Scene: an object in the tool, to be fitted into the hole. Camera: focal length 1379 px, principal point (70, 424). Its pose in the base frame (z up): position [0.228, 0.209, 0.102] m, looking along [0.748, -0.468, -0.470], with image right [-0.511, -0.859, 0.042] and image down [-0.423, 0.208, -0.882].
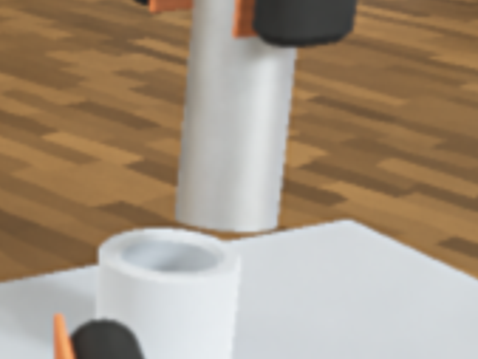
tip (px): (225, 221)
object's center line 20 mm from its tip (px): (240, 72)
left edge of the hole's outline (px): (120, 248)
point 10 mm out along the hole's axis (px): (175, 186)
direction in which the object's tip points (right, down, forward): [-0.06, 0.95, 0.31]
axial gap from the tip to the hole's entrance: 7.6 mm
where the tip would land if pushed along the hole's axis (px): (220, 273)
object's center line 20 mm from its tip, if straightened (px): (239, 76)
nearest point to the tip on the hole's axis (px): (174, 202)
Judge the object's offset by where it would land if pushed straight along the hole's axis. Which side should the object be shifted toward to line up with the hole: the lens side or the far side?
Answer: the far side
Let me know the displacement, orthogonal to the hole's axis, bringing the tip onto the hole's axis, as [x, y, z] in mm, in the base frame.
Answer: [9.7, 1.9, 0.0]
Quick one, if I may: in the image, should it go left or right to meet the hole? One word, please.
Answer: left
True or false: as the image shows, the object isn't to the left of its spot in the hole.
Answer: True
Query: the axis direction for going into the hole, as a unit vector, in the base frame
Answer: [0.00, 0.00, -1.00]
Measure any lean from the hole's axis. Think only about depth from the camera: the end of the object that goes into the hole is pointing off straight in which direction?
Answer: Toward the camera
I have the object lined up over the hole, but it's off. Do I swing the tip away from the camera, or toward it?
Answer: Away from the camera.
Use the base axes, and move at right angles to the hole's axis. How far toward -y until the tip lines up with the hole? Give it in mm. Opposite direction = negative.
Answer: -1.9
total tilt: 10 degrees
